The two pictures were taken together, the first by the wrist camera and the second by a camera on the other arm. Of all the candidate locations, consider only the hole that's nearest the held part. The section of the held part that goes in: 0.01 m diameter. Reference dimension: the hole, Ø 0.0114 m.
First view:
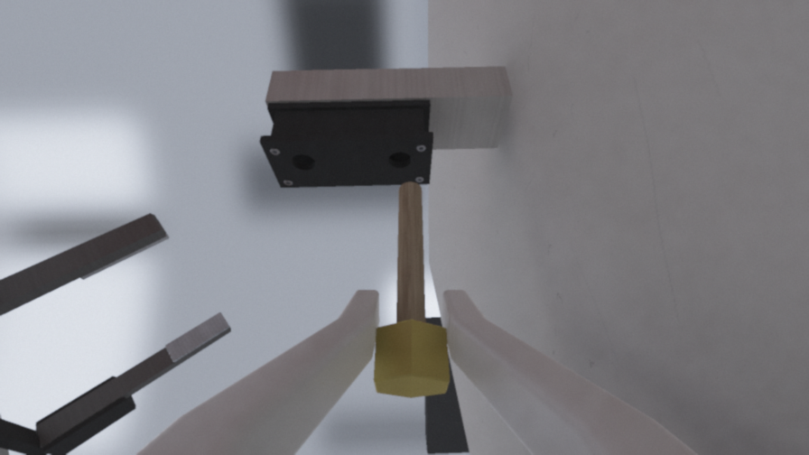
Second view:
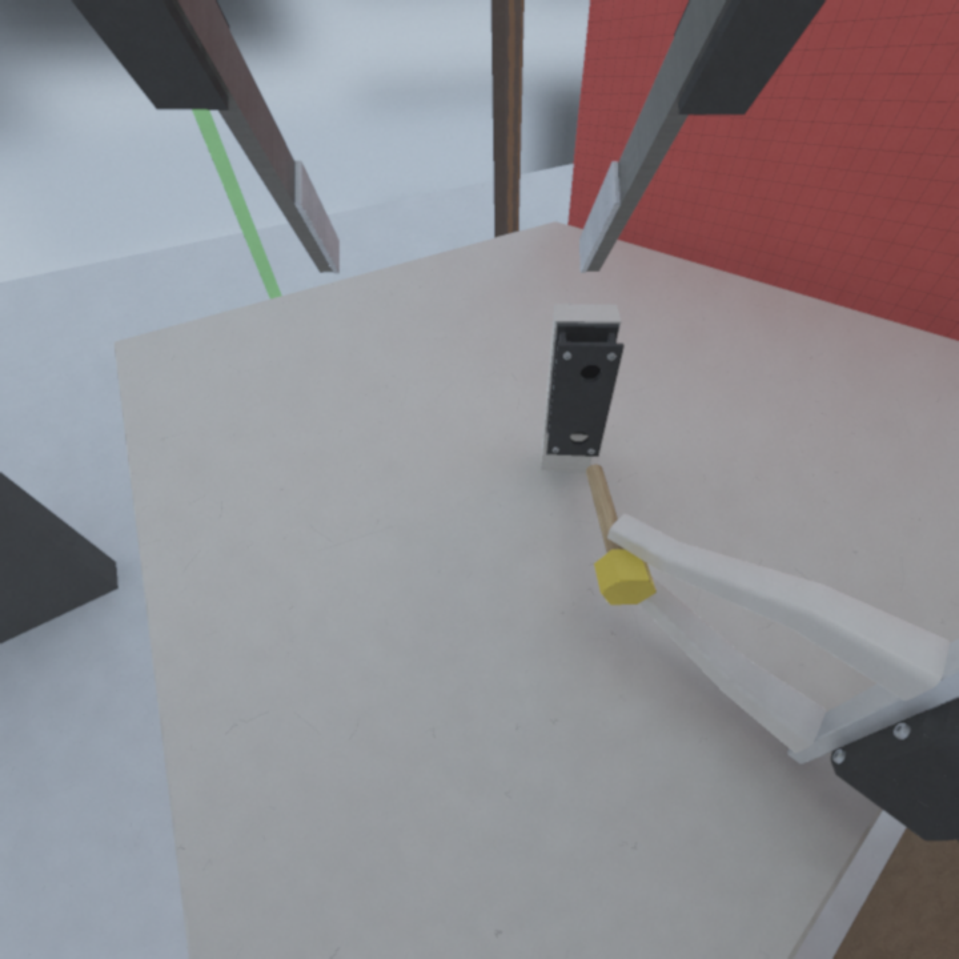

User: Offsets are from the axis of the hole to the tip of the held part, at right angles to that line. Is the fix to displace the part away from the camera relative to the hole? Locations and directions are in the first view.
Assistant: Yes

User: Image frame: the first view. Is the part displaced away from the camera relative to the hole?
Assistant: No

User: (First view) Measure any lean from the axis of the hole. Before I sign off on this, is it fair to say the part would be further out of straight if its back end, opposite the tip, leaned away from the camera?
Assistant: No

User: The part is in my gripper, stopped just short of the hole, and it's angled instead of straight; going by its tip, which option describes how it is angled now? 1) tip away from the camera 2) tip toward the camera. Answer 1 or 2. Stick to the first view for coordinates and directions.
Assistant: 1

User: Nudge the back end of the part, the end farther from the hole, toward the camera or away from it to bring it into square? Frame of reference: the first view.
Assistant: Away from it

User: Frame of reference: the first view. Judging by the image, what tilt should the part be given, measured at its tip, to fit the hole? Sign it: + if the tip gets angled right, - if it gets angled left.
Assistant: -2°

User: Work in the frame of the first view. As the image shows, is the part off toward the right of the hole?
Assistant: Yes

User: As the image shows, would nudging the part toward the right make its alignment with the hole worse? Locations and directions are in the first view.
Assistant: Yes
